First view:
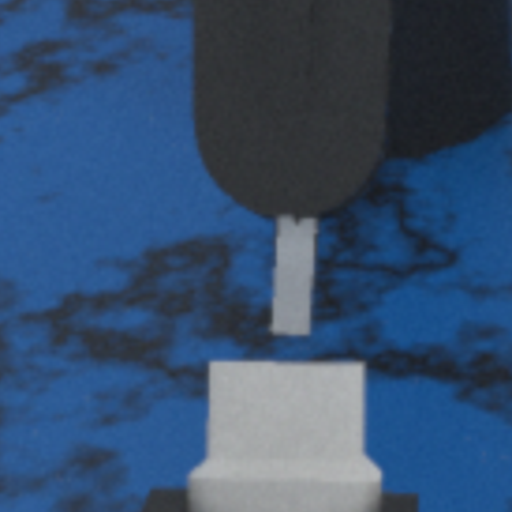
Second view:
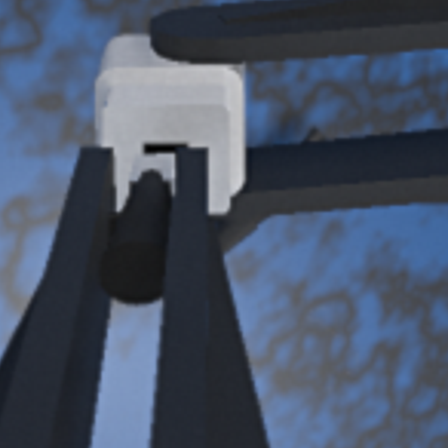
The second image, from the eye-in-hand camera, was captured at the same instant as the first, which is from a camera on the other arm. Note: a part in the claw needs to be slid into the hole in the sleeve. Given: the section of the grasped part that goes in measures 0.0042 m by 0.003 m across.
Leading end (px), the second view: (155, 167)
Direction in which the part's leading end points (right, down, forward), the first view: [-0.06, 1.00, -0.01]
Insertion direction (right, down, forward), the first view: [-0.02, 1.00, -0.01]

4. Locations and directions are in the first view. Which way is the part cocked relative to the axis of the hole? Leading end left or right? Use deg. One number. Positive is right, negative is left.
-3
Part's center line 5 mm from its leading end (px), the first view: (294, 272)
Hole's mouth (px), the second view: (166, 159)

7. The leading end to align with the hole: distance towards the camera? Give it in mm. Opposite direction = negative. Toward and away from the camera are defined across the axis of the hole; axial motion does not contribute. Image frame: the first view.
1.0

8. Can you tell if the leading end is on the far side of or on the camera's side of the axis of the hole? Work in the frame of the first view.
Far side

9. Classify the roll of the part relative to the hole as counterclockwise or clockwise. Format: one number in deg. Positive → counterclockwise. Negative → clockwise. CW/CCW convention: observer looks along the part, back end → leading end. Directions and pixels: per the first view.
1
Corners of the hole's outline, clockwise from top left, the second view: (143, 143), (188, 143), (188, 175), (144, 175)
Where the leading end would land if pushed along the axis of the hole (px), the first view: (289, 363)
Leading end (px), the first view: (290, 334)
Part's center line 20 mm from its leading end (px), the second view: (144, 228)
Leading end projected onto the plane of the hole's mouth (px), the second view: (156, 159)

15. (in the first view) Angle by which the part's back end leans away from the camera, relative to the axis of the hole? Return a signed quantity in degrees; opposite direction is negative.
0

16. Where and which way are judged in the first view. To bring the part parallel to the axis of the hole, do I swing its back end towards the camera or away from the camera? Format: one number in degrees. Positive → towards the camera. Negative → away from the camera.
0

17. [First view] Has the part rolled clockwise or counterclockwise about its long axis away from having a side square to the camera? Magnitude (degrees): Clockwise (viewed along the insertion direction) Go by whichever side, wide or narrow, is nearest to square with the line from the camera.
Can't tell exactly from this view: somewhere between 25° clockwise and 10° counterclockwise. A closer look or another angle would help.
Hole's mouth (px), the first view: (289, 363)
